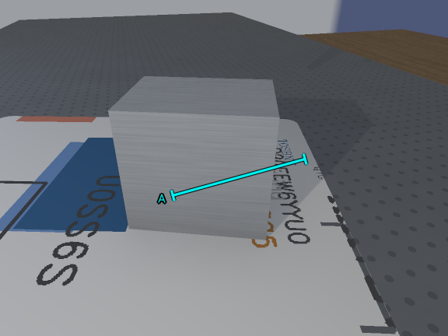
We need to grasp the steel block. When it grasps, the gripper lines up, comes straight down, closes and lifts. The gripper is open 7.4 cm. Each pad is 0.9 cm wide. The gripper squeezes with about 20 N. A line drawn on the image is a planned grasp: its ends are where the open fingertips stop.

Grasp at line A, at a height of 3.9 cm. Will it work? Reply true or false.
false
